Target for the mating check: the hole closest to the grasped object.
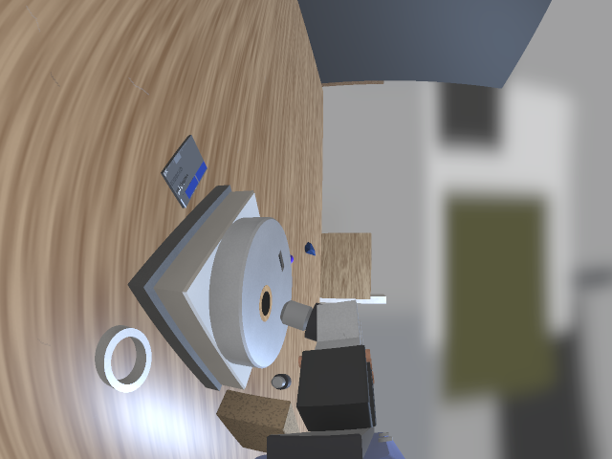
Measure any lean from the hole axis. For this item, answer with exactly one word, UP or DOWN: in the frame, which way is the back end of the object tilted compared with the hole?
DOWN
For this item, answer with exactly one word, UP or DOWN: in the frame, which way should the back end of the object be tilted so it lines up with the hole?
UP
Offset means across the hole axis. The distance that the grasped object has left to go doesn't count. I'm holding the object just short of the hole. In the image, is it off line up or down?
down
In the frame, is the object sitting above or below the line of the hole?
Below
